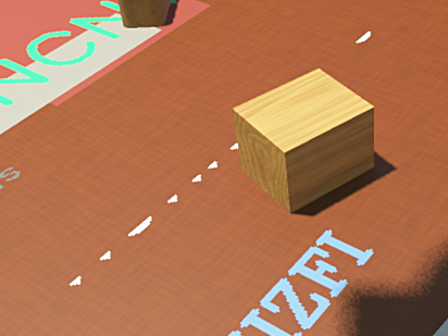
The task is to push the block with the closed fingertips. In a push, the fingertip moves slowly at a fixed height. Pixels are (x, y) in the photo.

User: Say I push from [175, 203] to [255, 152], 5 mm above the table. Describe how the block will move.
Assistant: It slides, and turns clockwise by about 20° (seen from above).
